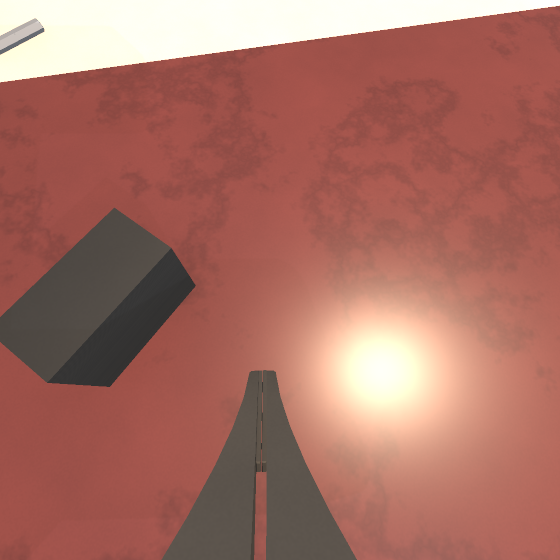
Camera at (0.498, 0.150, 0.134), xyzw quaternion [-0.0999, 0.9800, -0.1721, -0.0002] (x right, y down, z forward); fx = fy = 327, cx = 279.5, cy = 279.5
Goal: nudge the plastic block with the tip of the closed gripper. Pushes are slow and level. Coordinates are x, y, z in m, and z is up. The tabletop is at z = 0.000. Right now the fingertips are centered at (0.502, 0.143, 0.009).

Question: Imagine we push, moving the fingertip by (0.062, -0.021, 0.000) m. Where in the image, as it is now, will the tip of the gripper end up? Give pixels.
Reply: (122, 288)

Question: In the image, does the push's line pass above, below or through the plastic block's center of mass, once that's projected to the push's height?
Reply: Above it

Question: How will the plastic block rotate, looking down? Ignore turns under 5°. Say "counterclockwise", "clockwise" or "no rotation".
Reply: counterclockwise
